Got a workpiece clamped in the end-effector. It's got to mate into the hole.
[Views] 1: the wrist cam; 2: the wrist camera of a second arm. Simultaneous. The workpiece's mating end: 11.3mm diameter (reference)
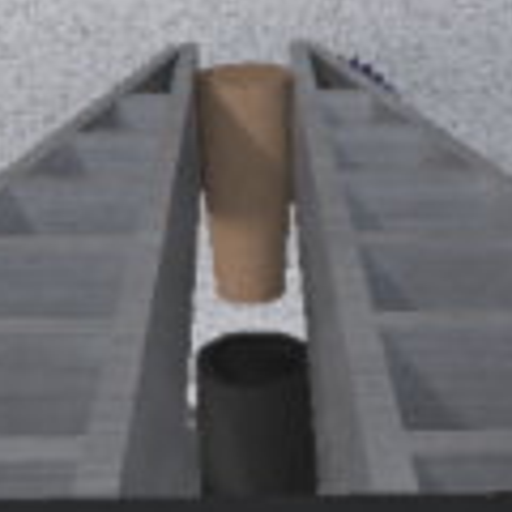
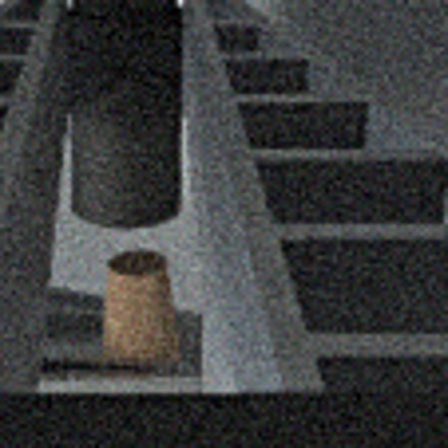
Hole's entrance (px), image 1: (254, 358)
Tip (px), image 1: (250, 291)
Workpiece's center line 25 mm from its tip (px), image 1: (244, 104)
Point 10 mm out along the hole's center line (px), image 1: (252, 287)
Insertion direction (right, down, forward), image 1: [0.04, 0.95, 0.31]
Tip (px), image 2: (137, 262)
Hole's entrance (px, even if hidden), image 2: (126, 206)
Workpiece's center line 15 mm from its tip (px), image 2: (141, 353)
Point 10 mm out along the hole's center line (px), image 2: (126, 269)
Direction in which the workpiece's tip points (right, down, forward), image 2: [-0.05, -0.96, -0.27]
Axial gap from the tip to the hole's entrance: 8.8 mm
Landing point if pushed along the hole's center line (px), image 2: (137, 207)
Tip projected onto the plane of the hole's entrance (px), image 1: (253, 352)
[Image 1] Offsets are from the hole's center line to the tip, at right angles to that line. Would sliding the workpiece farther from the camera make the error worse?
Yes
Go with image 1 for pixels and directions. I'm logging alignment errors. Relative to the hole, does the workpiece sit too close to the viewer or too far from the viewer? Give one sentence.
It sits too far from the viewer.
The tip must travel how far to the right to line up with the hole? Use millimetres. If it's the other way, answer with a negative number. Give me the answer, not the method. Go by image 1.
0.2
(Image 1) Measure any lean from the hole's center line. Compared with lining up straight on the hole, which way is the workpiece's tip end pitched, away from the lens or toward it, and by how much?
Toward the lens, 2°
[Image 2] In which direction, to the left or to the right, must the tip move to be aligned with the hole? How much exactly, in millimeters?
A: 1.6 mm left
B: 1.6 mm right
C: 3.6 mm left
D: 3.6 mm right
A
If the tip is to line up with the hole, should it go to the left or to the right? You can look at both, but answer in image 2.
Left
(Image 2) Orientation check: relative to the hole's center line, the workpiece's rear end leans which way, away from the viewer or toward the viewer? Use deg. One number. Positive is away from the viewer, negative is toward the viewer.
0
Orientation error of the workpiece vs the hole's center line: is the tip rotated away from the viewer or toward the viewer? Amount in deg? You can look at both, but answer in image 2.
0°
